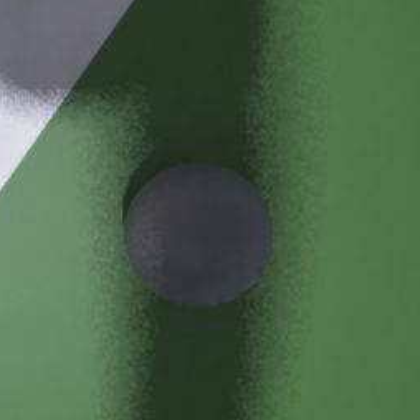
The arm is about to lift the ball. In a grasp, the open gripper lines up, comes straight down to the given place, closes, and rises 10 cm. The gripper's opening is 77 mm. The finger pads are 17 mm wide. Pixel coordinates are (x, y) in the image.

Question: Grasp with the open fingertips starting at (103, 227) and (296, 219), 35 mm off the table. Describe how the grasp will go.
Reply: It's held firmly, and lifts cleanly.
